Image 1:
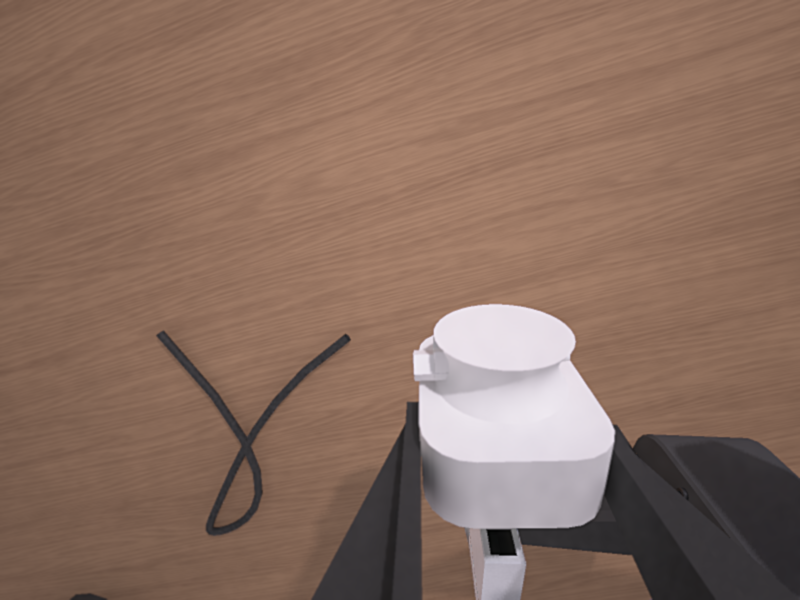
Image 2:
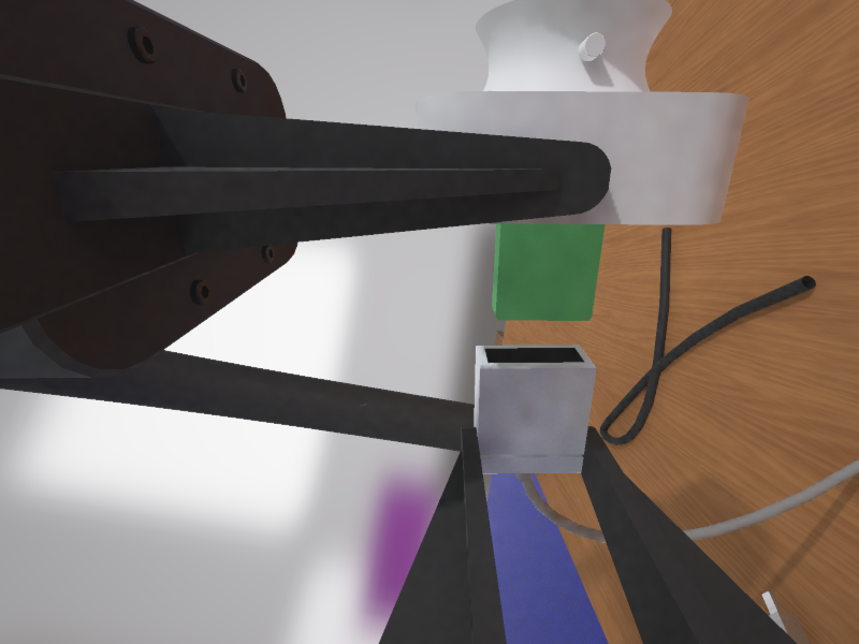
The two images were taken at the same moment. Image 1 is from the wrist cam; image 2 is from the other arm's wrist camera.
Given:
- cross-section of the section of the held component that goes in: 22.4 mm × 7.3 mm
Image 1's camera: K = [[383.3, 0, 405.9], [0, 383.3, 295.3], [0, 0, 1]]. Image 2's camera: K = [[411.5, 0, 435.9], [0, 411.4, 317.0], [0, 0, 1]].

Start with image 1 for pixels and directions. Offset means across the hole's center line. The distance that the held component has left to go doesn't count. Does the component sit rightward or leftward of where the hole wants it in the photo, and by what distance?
Leftward, 1.7 mm
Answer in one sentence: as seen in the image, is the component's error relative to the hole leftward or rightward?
Its error is leftward.
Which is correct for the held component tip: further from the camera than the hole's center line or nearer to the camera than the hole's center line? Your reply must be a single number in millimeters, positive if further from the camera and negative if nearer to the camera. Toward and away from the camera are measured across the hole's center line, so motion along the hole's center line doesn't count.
0.8
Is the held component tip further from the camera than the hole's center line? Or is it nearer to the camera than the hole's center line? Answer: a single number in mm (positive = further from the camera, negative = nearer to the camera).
0.8
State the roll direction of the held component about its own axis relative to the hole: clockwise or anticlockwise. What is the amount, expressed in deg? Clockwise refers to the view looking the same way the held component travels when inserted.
0°
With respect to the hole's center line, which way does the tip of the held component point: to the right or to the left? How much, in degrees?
Right, 2°
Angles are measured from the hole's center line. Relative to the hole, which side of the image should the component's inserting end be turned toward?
Left
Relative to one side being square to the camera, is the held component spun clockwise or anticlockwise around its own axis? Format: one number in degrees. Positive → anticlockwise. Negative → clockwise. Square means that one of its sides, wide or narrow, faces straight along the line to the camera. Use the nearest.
13
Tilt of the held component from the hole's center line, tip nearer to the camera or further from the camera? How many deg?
Nearer, 1°
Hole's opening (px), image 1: (496, 519)
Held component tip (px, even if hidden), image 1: (493, 495)
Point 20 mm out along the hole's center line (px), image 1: (501, 475)
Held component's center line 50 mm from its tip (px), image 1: (500, 362)
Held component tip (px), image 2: (539, 315)
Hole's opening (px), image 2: (532, 355)
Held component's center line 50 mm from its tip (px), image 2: (562, 81)
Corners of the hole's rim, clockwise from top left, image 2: (484, 348), (574, 347), (585, 362), (487, 363)
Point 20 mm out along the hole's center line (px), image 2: (539, 277)
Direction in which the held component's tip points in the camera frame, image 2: [-0.01, 0.94, 0.34]
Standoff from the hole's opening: 9.9 mm
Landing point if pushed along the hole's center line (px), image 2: (536, 352)
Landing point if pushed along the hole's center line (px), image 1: (491, 516)
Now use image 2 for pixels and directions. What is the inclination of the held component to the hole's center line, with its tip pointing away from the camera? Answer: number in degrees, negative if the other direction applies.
-2
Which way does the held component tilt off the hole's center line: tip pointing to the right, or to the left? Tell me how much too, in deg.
Left, 1°
